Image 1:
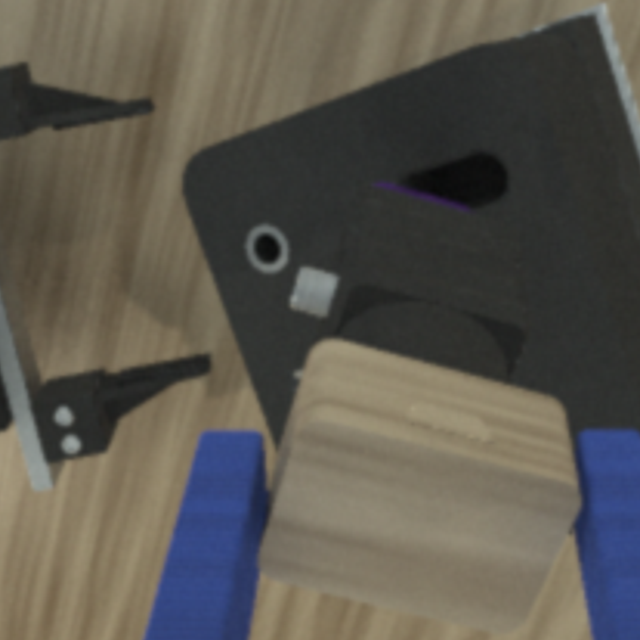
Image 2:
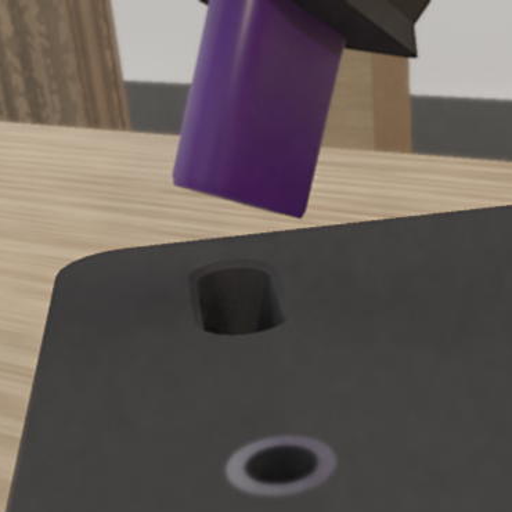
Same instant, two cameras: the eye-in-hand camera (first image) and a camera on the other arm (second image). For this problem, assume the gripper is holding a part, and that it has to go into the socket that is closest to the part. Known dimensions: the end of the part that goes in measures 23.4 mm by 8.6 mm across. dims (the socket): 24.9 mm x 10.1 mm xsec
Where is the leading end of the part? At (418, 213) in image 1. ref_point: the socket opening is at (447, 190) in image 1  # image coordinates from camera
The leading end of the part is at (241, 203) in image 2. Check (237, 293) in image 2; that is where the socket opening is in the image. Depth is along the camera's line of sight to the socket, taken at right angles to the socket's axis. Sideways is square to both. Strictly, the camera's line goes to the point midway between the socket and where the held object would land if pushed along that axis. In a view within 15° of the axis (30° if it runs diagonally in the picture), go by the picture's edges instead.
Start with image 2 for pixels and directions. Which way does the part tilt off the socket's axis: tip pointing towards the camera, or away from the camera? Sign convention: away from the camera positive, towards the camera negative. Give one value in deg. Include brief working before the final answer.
If it were straight, the part would be seen about 74° from end-on
It's seen about 91° from end-on
Its tail end leans 91 - 74 = 17° away from the camera, so its tip points towards the camera
=> -17
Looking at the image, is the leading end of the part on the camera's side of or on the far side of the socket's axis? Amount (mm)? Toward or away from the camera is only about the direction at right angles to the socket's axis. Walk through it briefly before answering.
Image 2: tip at (241, 203), socket at (237, 293)
Image 1: tip at (418, 213), socket at (447, 190)
Let g be the gap along the axis, d the offset away from image 2's camera, and s the offset to the right in image 2
s ≈ 1.8 mm
In image 2 it looks 11.0 mm out along the axis: 0.93 g + 0.37 d = 11.0
In image 1 it looks 6.8 mm out along the axis: 0.39 g - 0.91 d + 0.16 s = 6.8
Solving: g = 12.5 mm, d = -1.8 mm
=> Camera's side, 1.8 mm
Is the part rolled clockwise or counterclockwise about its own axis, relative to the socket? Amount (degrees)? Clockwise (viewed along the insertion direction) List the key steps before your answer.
Across its tip, its midline runs from (214, 197) to (268, 209)
Matched to the socket, that would run from (208, 195) to (273, 211)
So it's rolled about 41° clockwise
=> Clockwise, 41 degrees
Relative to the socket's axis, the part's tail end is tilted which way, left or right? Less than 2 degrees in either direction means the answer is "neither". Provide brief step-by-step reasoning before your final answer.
Tip at (241, 203)
20 mm back along its center line: (277, 41)
If it were straight, that would be at (222, 34)
The difference has a component of 55.4 px right
At about 8.49 px/mm, that's 55.4 / 8.49 = 6.5 mm
Its tail end leans asin(6.5 / 20) = 19° that way, so its tip points left
=> Right
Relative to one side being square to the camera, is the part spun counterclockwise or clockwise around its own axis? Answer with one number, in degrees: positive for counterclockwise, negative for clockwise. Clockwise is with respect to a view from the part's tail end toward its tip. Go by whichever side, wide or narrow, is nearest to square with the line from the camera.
-34
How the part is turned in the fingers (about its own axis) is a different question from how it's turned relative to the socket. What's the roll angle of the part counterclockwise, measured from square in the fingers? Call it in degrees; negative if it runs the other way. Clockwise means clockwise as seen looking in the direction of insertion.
-18
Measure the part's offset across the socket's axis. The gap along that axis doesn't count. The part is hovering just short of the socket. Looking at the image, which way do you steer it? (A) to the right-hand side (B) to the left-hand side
B
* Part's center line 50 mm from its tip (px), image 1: (417, 352)
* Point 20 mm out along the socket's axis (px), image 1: (408, 209)
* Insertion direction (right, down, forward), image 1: [0.38, -0.26, 0.89]
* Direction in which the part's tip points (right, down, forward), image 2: [-0.24, 0.96, 0.12]
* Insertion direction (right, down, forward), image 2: [0.04, 0.89, 0.45]
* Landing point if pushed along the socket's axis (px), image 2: (251, 297)
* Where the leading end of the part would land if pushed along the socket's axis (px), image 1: (442, 201)
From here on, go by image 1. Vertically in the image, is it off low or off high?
Low
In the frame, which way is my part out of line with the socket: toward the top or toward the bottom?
bottom
